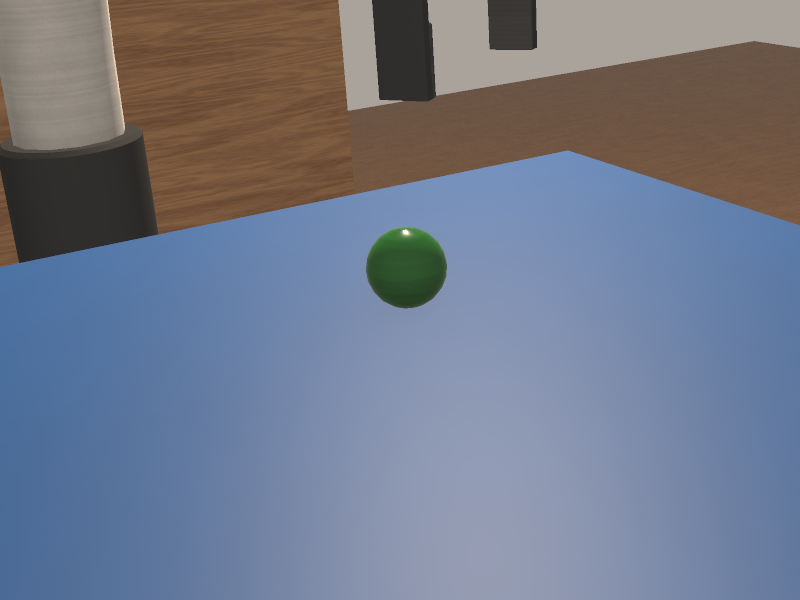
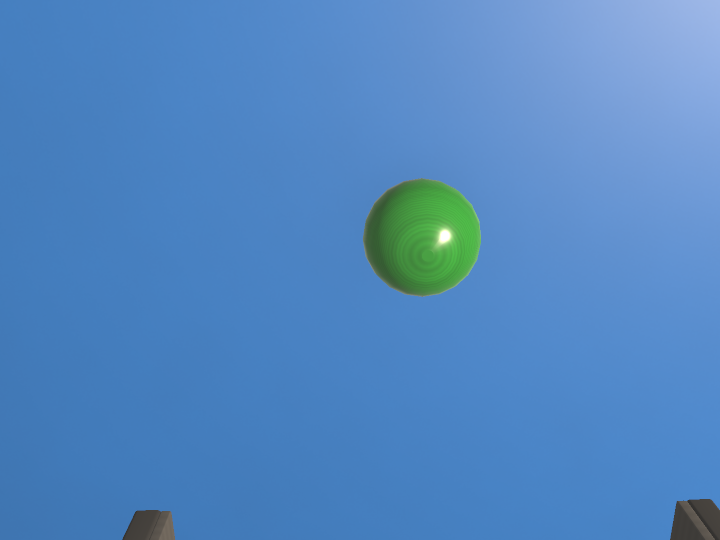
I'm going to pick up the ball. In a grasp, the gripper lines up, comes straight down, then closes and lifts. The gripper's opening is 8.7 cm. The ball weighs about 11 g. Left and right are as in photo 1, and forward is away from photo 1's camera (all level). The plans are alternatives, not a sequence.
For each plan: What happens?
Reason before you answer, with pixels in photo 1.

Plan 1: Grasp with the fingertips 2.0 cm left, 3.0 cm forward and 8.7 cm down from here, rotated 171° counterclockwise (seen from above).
Open fingertips: [357, 307] and [477, 240]
Their height above the table: 1.1 cm
Way in: clear.
The fingers overlap it by 2.2 cm from their tips.
Width at the pads: 3.1 cm
Once gripped, the pads press on it head-on.
Weight: about 11 g
Center of mass: [406, 267], 0.1 cm horizontally from the middle of where it's gripped
The pads can hold that.
Answer: It's held firmly, and lifts cleanly.

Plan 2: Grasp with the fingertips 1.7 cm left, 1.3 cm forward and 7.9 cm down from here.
Open fingertips: [377, 307] and [472, 233]
Their height above the table: 1.8 cm
Way in: clear.
The fingers overlap it by 1.4 cm from their tips.
Width at the pads: 3.0 cm
Once gripped, the pads press on it about 15° from head-on.
Weight: about 11 g
Center of mass: [406, 267], 0.9 cm horizontally from the middle of where it's gripped
The pads can hold that.
Answer: It's held firmly, and lifts cleanly.
